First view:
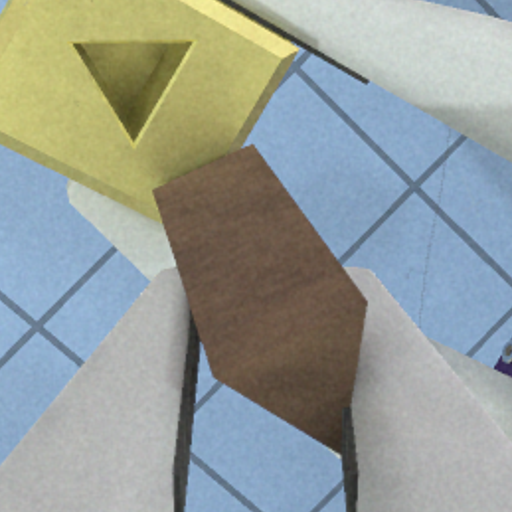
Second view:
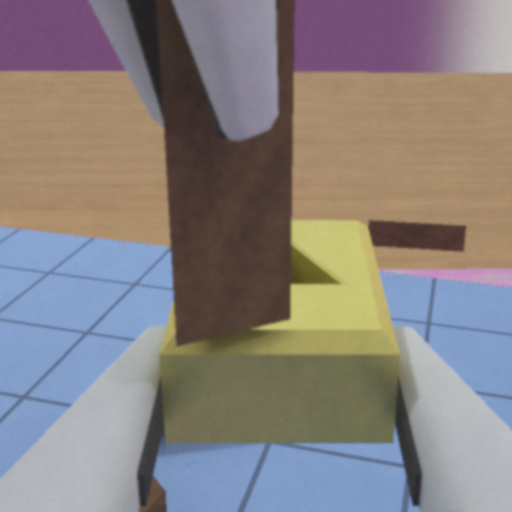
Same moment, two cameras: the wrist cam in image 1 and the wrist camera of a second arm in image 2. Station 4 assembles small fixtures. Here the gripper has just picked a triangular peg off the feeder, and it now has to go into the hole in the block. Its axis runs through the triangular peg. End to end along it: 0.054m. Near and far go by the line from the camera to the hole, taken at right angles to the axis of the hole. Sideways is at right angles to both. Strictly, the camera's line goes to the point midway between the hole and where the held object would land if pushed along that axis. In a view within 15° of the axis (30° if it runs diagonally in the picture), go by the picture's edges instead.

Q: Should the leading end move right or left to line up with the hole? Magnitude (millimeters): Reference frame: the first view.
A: Left, 3.9 mm

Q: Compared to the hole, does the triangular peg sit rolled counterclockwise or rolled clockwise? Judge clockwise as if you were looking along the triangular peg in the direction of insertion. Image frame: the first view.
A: Counterclockwise

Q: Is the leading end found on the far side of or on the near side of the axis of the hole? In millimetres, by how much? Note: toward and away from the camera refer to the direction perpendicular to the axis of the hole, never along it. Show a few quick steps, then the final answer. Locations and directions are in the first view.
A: The first view: leading end at (214, 193), hole at (133, 77)
The second view: leading end at (223, 314), hole at (287, 267)
Let g be the gap along the axis, d the offset away from the first view's camera, and s the offset to the right in the first view
s ≈ 3.9 mm
In the first view it looks 20.1 mm out along the axis: 0.23 g + 0.97 d - 0.06 s = 20.1
In the second view it looks -6.6 mm out along the axis: 0.87 g - 0.4 d - 0.29 s = -6.6
Solving: g = 3.0 mm, d = 20.2 mm
So: Far side, 20.2 mm
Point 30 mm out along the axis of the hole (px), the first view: (155, 134)
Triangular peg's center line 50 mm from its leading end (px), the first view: (298, 358)
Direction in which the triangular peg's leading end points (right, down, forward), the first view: [-0.22, -0.19, 0.96]
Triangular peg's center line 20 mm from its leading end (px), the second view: (220, 180)
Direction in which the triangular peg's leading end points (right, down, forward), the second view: [-0.01, 0.93, 0.38]
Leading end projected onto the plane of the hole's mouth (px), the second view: (224, 332)
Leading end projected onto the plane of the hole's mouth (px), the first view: (211, 187)
